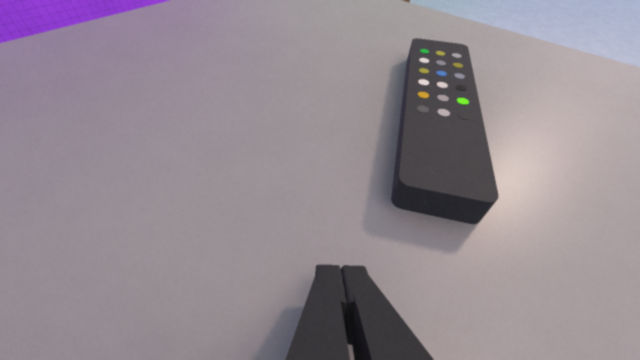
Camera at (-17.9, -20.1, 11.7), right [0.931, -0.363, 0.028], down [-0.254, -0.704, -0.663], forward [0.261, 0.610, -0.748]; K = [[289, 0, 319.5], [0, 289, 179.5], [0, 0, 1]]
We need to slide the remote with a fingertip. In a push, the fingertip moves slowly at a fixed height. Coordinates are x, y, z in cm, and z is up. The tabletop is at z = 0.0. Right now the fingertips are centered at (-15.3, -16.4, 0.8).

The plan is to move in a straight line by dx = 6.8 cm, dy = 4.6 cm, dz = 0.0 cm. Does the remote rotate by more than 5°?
No.

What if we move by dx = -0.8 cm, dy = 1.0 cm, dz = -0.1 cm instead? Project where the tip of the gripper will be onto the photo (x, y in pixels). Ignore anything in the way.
(311, 266)

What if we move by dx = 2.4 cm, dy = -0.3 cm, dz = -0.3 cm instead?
(396, 271)
